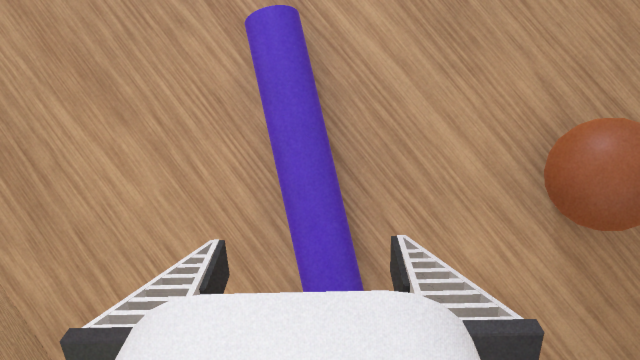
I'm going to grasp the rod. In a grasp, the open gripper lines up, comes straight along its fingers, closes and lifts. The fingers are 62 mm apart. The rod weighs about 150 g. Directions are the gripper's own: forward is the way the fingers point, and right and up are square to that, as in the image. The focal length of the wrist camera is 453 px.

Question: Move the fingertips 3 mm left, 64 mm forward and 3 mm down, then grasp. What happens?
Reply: The fingers miss it, and close on air.

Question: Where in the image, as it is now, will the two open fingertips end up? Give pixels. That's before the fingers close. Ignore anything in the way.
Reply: [246, 193] and [367, 190]
